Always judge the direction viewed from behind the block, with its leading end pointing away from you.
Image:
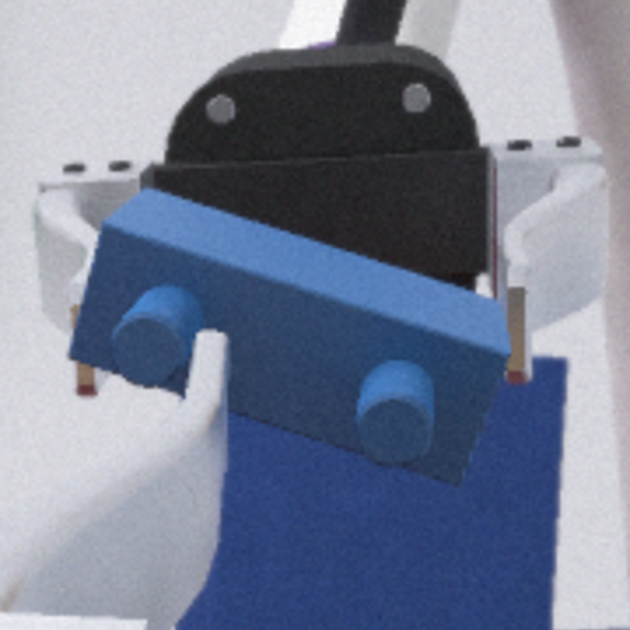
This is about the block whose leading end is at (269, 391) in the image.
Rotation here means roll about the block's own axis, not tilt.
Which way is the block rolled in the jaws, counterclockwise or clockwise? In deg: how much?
counterclockwise, 20 degrees

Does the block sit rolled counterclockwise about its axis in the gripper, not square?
yes
